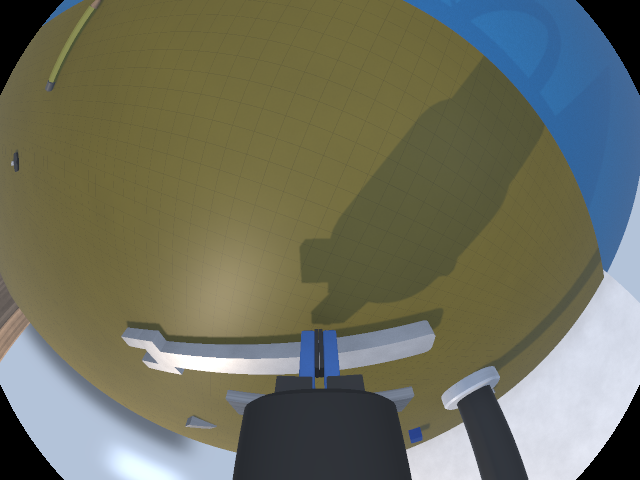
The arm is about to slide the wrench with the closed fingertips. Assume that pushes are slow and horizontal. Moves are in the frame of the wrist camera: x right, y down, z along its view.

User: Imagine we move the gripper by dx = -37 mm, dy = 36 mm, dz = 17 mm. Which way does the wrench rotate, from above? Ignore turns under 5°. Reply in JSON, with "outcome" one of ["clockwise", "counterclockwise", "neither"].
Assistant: {"outcome": "clockwise"}

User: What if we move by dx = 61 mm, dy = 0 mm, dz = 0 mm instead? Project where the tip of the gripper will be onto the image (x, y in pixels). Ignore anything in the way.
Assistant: (410, 329)

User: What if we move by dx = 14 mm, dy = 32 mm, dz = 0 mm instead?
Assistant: (338, 374)

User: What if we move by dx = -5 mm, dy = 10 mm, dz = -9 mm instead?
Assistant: (310, 355)

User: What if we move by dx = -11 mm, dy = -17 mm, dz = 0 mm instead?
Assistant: (301, 309)
